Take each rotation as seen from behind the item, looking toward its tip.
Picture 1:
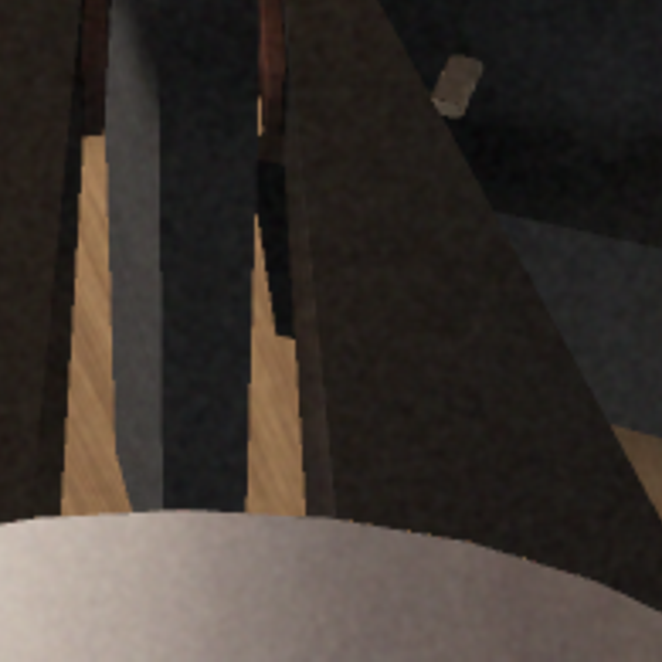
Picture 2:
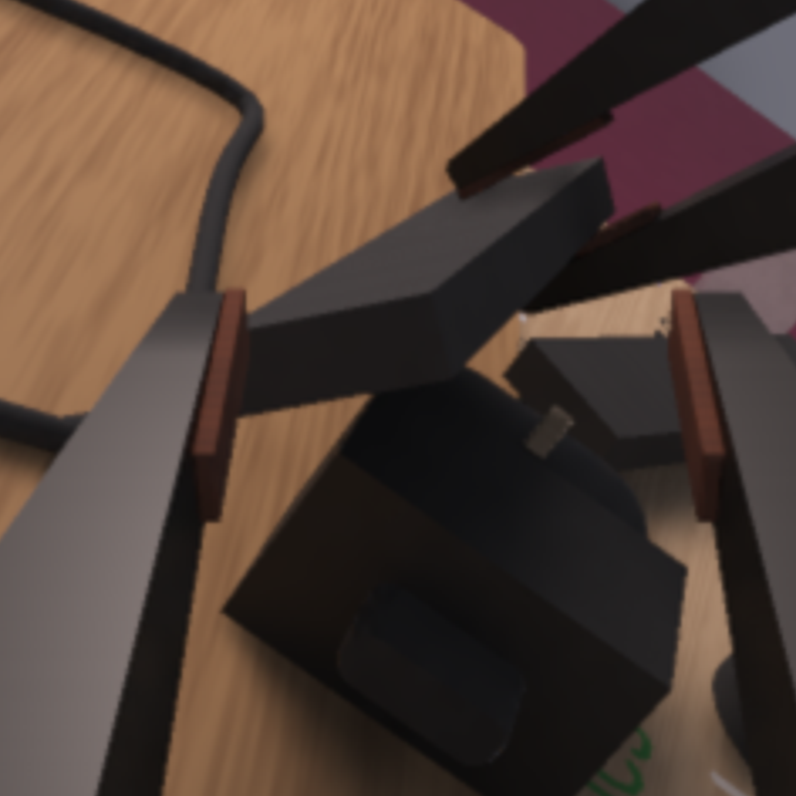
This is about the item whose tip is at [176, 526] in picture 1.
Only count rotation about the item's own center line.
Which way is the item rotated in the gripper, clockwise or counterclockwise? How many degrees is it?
counterclockwise, 15 degrees
